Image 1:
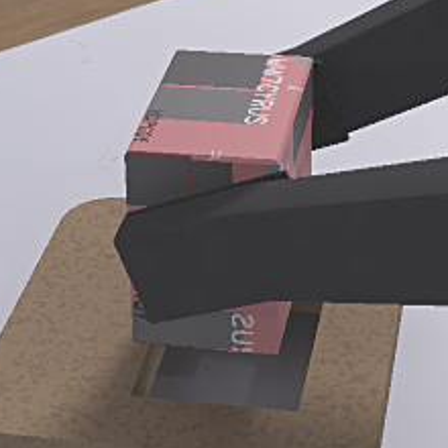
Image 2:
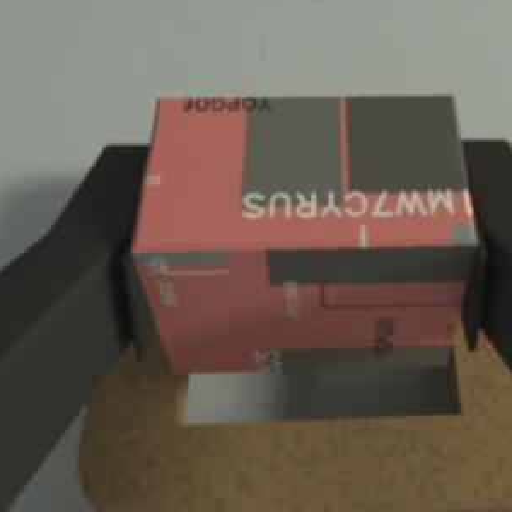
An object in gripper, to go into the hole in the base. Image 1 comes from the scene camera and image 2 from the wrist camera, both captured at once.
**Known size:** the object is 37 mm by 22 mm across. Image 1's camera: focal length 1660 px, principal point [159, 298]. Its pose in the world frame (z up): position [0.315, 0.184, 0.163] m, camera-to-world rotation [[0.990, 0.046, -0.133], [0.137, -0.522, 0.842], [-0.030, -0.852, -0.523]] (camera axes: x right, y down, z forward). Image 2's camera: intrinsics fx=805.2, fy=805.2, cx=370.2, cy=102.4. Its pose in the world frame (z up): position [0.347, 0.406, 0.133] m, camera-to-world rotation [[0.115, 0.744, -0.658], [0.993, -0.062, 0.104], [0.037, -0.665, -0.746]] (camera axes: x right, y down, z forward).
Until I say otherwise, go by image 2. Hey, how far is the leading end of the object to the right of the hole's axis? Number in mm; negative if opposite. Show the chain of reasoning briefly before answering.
Bottom at [311, 298], hole at [319, 334]
Gap along the axis ≈ 8.9 mm
Pushed straight in, it lands at [312, 326]
Its miss has a component of 6.3 px left
Scale that way ≈ 6.54 px/mm
Offset = 6.3 / 6.54 = 1.0 mm
Final answer: -1.0
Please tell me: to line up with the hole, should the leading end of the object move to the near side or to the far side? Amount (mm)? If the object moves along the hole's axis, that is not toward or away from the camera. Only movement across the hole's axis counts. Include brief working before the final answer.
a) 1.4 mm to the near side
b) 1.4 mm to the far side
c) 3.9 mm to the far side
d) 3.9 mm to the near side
Image 2: bottom at [311, 298], hole at [319, 334]
Image 1: bottom at [225, 287], hole at [235, 331]
Let g be the gap along the axis, d the offset away from image 2's camera, and s the offset to the right in image 2
s ≈ -1.0 mm
In image 2 it looks 5.1 mm out along the axis: 0.43 g + 0.9 d + 0.01 s = 5.1
In image 1 it looks 7.1 mm out along the axis: 0.84 g + 0.08 d + 0.53 s = 7.1
Solving: g = 8.9 mm, d = 1.4 mm
Final answer: a
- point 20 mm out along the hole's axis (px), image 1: [234, 223]
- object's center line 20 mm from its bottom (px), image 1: [224, 175]
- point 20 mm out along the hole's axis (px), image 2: [317, 267]
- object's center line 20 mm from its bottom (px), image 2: [309, 222]
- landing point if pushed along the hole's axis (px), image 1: [226, 334]
